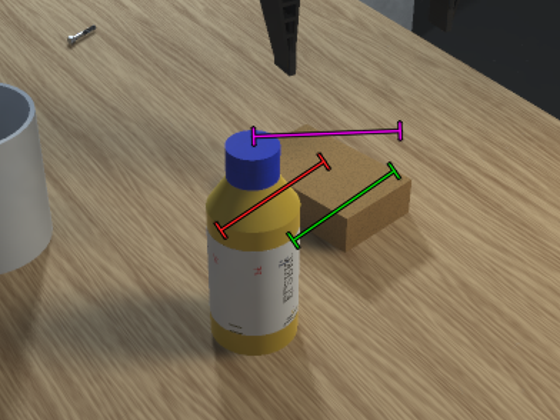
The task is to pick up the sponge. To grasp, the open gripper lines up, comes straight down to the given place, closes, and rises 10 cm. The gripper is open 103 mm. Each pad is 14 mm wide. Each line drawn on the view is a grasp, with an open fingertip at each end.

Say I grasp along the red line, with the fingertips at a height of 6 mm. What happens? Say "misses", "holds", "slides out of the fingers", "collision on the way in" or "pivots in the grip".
collision on the way in
